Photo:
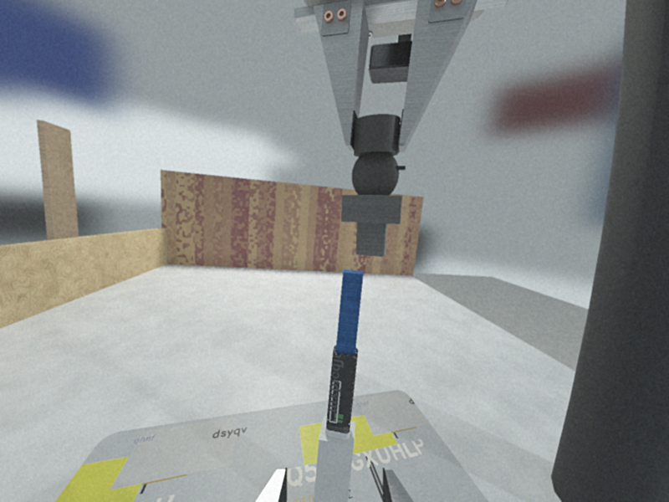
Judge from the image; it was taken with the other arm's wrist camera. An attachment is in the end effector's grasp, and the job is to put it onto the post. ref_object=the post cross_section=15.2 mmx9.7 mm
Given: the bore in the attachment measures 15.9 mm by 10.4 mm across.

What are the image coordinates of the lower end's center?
(370, 253)
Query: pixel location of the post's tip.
(353, 271)
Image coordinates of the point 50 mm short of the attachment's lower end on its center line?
(374, 179)
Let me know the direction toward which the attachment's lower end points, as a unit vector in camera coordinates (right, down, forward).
[-0.01, 0.98, 0.20]
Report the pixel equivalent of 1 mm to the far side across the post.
0.3
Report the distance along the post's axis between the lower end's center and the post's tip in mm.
15 mm
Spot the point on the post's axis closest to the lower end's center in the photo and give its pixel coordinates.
(355, 251)
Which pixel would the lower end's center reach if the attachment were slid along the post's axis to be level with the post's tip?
(368, 274)
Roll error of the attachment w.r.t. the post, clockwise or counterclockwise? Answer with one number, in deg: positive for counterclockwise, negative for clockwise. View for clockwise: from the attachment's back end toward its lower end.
-9
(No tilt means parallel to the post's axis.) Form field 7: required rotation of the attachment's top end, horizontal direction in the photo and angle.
Right, 3°
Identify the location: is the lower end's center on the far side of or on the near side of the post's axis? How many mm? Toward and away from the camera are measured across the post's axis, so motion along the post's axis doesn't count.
Unclear from this view: somewhere between 12 mm to the near side and 1 mm to the far side. A closer look or another angle would help.
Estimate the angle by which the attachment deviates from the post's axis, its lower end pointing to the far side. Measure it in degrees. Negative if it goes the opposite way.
4
